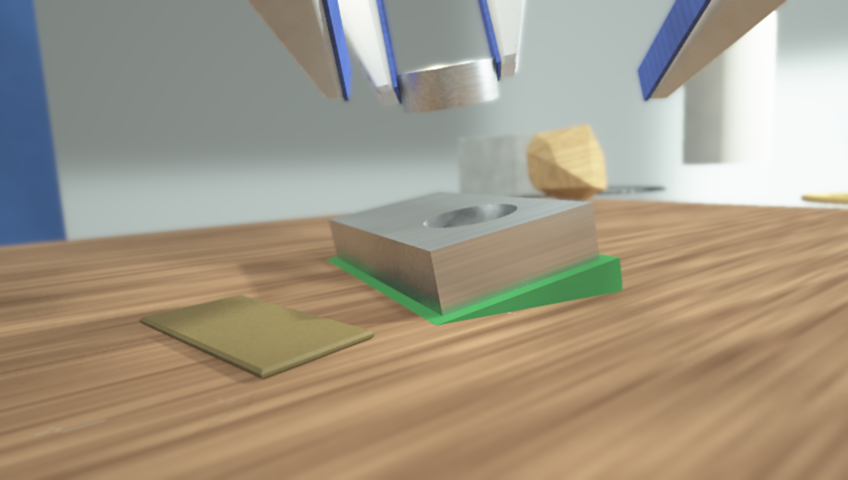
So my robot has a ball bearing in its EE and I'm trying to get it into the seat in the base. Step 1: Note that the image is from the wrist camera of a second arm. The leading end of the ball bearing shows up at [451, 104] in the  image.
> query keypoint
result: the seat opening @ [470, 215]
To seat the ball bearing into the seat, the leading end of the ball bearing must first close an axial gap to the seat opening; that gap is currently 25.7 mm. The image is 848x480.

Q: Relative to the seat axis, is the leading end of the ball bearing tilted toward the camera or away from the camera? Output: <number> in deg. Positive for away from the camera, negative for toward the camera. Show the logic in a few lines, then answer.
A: Leading end at [451, 104]
10 mm back along its center line: [444, 58]
If it were straight, that would be at [443, 58]
The difference has a component of 0.6 px toward the camera
At about 0.55 px/mm, that's 0.6 / 0.55 = 1.1 mm
Its rear end leans asin(1.1 / 10) = 6° that way, so its leading end points away from the camera
Final answer: 6
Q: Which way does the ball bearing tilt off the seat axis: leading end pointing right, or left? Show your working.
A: Leading end at [451, 104]
10 mm back along its center line: [444, 58]
If it were straight, that would be at [443, 58]
The difference has a component of 1.3 px right
At about 4.56 px/mm, that's 1.3 / 4.56 = 0.3 mm
Its rear end leans asin(0.3 / 10) = 2° that way, so its leading end points left
Final answer: Left
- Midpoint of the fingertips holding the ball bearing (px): [448, 84]
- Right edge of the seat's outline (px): [517, 206]
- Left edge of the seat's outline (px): [423, 223]
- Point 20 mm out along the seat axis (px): [455, 130]
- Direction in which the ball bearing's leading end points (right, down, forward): [0.16, 0.94, 0.31]
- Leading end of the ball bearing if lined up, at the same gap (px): [451, 104]
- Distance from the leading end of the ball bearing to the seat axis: 0.4 mm
